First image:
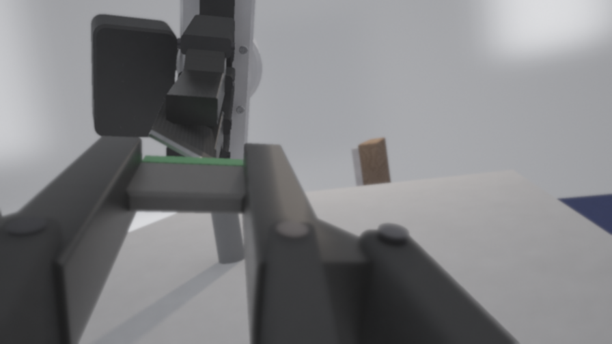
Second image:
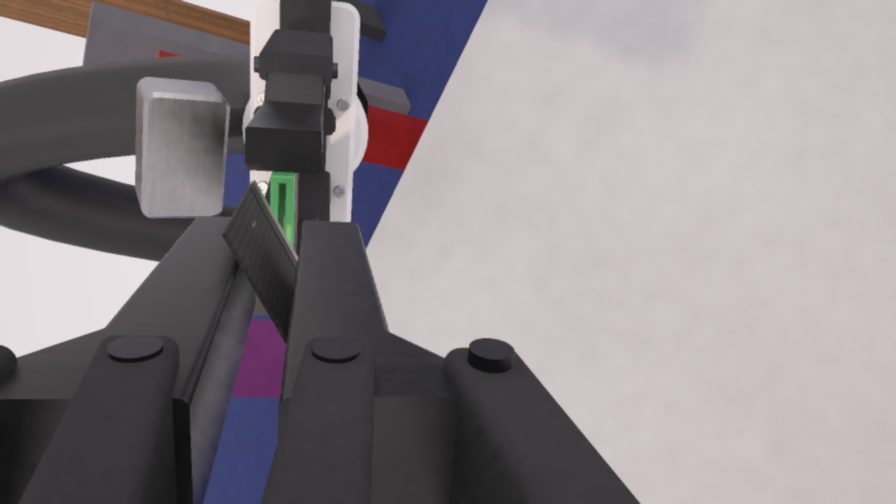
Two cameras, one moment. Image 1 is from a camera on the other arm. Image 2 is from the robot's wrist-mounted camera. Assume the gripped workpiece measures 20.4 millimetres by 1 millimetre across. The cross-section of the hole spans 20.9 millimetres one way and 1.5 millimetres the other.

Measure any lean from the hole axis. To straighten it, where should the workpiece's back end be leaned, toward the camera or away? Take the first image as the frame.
It should be leaned toward the camera.

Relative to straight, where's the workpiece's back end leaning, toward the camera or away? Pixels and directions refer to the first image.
It's leaning away from the camera.

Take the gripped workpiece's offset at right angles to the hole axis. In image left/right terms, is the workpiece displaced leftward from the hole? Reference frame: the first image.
Yes

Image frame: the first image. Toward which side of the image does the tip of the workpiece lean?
Right

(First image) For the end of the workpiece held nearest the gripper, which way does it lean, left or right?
left

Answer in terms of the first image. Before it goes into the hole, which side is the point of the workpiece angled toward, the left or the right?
It's angled toward the right.
